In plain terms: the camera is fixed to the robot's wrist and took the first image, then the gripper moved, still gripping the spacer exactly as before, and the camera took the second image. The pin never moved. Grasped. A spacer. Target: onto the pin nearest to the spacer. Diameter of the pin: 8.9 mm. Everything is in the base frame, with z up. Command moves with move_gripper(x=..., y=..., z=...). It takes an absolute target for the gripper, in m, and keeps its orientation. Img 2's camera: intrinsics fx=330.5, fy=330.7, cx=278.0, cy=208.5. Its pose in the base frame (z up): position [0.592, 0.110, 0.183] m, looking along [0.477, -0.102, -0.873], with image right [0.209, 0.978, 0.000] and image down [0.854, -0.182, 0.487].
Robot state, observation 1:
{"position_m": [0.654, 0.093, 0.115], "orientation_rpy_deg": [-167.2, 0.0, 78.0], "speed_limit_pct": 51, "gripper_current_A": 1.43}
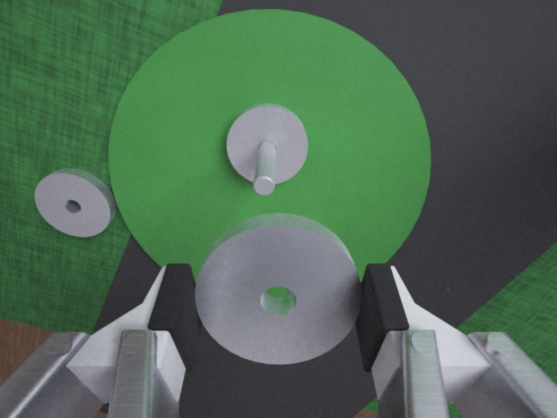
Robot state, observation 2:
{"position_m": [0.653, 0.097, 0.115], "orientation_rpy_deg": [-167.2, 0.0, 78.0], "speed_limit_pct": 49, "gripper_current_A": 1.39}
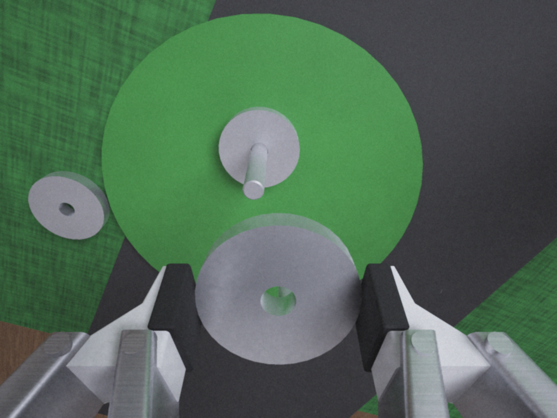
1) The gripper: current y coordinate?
0.097
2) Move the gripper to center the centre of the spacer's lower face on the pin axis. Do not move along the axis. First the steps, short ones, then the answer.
Now at [0.653, 0.097, 0.115]
Move by [-0.007, -0.009, 0.000]
x: 0.653 - 0.007 = 0.646
y: 0.097 - 0.009 = 0.088
z: 0.115 + 0.000 = 0.115
Final answer: move_gripper(x=0.646, y=0.088, z=0.115)
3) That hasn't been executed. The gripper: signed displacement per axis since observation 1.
[-0.001, 0.004, 0.000]
